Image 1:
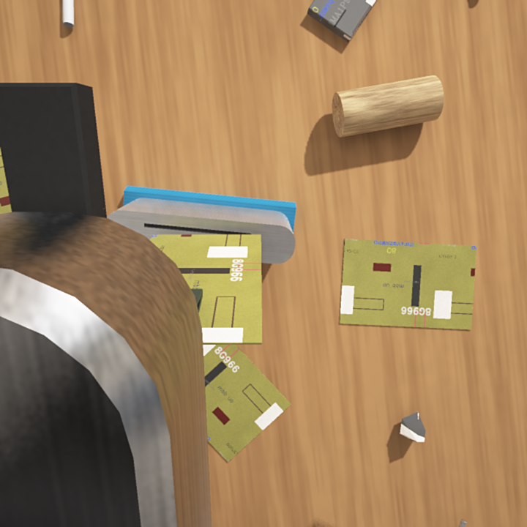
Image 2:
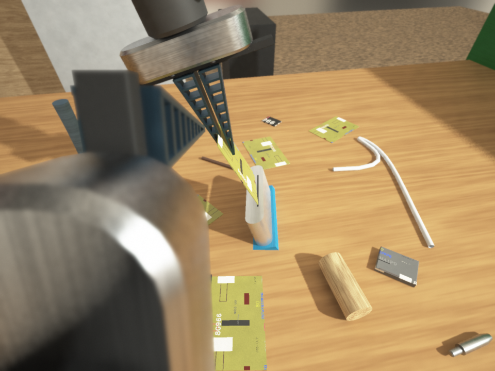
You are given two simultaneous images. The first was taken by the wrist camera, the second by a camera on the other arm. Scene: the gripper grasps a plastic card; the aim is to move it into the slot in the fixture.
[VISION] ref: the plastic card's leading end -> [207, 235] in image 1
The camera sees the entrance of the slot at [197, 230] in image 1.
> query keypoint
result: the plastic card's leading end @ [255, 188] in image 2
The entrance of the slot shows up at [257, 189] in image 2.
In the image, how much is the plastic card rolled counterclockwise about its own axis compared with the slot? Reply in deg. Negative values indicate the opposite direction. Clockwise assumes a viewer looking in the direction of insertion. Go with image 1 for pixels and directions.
6

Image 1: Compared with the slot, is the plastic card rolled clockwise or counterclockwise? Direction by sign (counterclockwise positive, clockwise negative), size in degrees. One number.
6

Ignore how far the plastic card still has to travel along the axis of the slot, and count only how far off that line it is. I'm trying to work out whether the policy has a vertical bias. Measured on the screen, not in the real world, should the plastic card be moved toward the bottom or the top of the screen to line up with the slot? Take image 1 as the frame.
Top

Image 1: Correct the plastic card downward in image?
No

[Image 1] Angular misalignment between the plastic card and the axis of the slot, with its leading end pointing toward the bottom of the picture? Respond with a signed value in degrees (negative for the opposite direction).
-10

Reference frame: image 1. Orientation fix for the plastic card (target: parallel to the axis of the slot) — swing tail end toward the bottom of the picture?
No
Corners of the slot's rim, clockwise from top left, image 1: [144, 223], [250, 233], [250, 237], [144, 227]
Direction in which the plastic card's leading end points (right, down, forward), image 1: [-0.01, -0.46, 0.89]
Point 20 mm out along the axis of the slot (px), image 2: [253, 177]
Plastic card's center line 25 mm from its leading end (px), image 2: [246, 174]
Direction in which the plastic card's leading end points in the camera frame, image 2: [0.45, 0.66, 0.60]
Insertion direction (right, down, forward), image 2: [0.28, 0.71, 0.64]
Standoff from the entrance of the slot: 7.6 mm
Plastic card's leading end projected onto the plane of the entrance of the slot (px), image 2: [257, 193]
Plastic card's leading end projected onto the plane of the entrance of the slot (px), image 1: [208, 231]

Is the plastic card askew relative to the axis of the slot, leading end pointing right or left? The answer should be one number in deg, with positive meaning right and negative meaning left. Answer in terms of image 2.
10

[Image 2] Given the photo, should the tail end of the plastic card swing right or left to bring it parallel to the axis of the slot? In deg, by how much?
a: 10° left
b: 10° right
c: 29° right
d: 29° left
b
